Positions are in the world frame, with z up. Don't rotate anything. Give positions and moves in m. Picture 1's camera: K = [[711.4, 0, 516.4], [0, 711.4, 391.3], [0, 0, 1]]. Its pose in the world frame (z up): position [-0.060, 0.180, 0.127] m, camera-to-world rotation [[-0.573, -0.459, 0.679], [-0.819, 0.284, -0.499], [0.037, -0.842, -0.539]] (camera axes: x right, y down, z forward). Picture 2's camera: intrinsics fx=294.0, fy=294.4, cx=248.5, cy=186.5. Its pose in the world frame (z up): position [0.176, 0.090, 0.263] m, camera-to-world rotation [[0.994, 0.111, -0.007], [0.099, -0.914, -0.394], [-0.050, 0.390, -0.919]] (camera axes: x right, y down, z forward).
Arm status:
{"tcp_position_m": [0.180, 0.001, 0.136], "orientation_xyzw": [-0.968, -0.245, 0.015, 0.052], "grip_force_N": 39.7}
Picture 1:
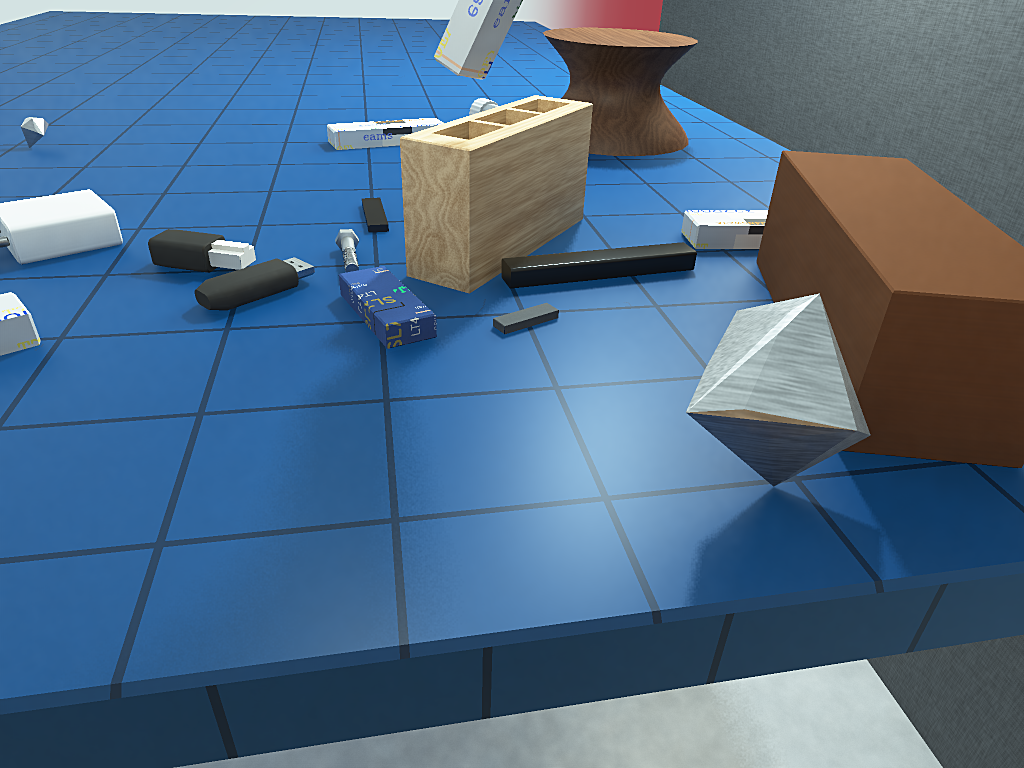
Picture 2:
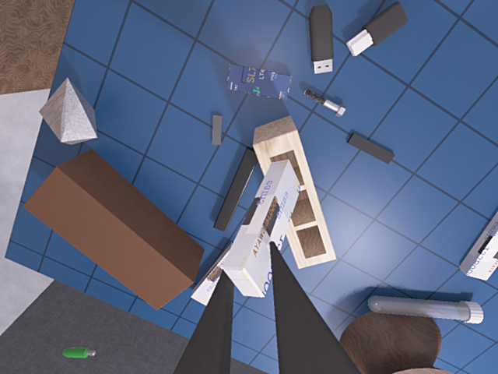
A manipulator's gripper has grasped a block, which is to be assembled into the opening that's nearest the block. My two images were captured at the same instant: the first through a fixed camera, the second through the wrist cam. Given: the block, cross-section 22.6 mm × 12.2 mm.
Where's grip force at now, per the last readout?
39.7 N

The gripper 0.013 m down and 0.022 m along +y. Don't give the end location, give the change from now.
[0.000, 0.022, -0.013]
